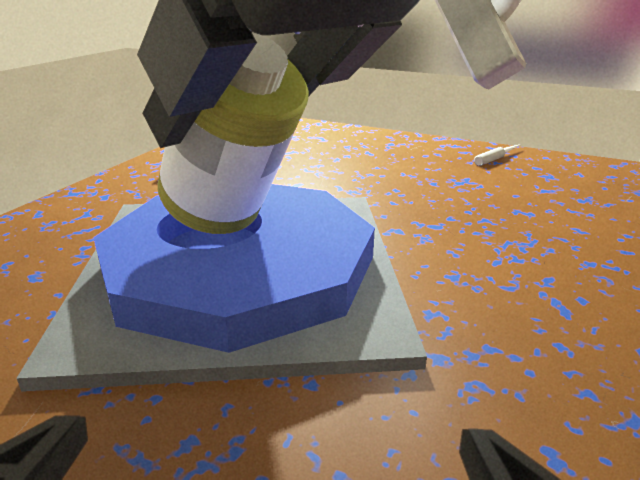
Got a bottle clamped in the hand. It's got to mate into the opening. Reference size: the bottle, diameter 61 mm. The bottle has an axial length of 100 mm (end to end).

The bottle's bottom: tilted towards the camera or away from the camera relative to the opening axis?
away
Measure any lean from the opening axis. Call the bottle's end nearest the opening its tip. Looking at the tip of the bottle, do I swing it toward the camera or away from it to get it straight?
Toward
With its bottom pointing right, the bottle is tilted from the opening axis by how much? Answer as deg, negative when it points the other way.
-16
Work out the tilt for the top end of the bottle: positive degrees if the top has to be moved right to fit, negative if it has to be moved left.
-16°
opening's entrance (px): (210, 223)
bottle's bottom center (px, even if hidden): (210, 194)
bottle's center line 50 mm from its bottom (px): (230, 132)
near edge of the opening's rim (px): (212, 248)
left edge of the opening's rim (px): (156, 228)
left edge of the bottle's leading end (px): (160, 190)
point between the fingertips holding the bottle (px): (222, 115)
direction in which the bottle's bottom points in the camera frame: [-0.36, 0.58, 0.73]
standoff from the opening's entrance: 19.3 mm
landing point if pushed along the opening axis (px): (213, 223)
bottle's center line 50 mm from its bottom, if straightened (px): (201, 110)
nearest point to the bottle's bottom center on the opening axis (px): (207, 194)
